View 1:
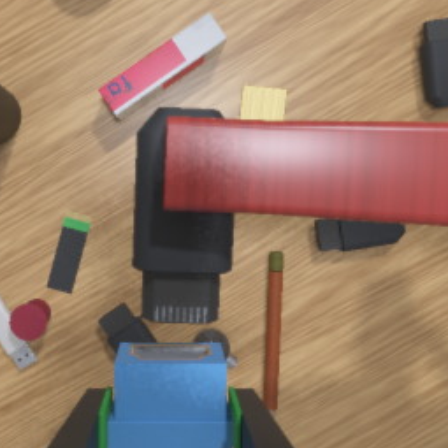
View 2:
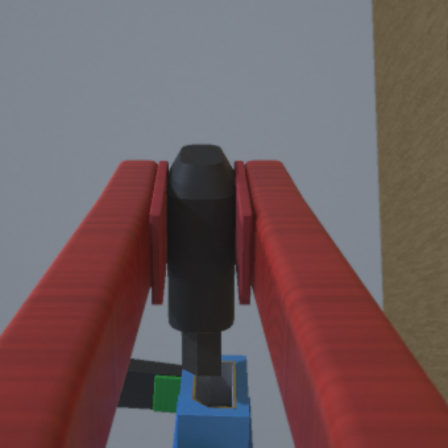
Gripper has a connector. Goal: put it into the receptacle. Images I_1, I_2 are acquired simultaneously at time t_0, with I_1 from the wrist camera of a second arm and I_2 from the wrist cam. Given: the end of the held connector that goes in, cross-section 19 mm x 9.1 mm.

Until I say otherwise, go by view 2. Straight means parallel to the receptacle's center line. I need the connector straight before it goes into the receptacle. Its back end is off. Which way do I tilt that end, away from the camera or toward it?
Away from the camera.
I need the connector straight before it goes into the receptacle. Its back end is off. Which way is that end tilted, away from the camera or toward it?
Toward the camera.
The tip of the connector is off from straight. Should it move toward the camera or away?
toward
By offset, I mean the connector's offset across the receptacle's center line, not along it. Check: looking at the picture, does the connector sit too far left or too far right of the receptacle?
Too far left
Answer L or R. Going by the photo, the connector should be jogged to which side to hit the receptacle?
R
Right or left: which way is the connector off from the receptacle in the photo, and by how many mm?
Left, 3.4 mm
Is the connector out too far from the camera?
No
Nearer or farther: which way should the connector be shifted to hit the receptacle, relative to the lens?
Farther
